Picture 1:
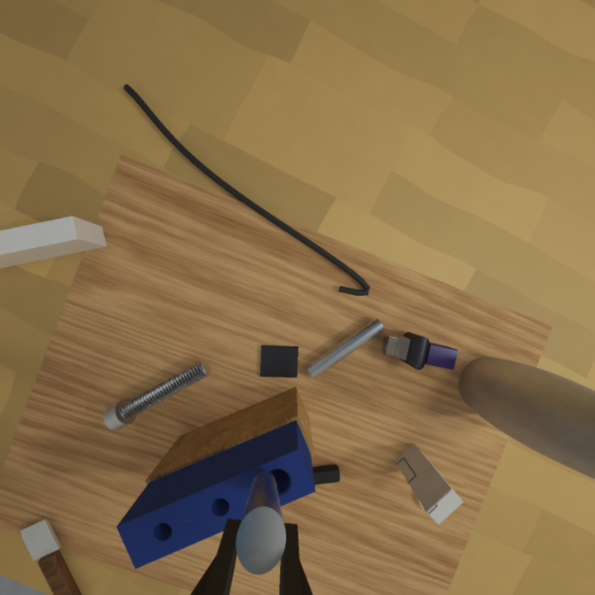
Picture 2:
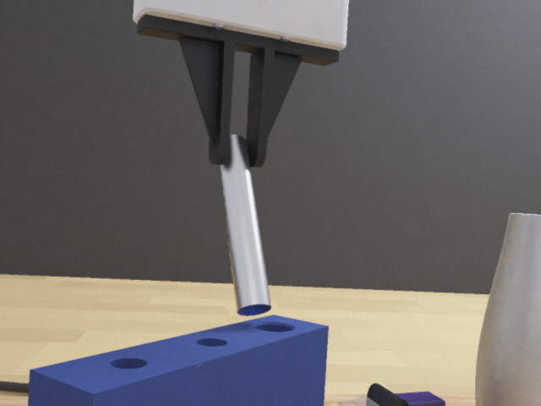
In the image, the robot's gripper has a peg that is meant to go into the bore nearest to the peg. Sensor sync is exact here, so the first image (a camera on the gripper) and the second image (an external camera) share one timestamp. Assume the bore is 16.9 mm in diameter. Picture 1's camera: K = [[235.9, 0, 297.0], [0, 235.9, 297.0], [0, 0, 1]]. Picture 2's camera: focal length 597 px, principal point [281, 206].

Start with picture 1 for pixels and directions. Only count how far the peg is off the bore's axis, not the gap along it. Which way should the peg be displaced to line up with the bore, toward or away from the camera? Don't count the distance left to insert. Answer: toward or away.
away
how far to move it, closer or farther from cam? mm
farther, 3 mm
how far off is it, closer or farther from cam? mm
closer, 3 mm
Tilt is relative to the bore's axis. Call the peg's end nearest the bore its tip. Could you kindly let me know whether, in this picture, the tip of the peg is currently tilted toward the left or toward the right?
The tip is tilted toward the left.
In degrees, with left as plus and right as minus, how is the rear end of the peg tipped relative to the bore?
-2°
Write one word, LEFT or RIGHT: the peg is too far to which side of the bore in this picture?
LEFT
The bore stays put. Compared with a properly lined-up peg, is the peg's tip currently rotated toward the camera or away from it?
The tip is rotated 32° away from the camera.
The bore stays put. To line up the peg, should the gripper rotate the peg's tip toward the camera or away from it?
Rotate the tip 32° toward the camera.
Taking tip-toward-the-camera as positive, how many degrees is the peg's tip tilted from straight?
-32 degrees
